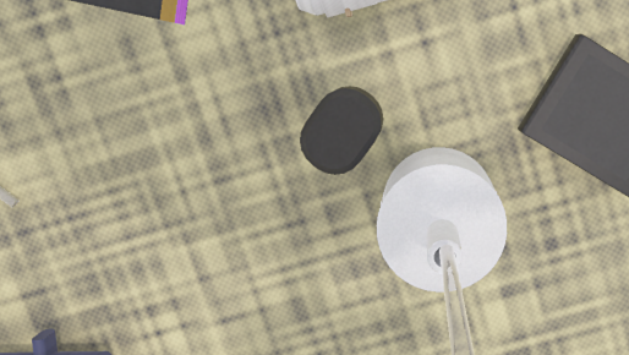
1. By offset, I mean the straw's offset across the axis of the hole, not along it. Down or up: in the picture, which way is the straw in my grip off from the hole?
up
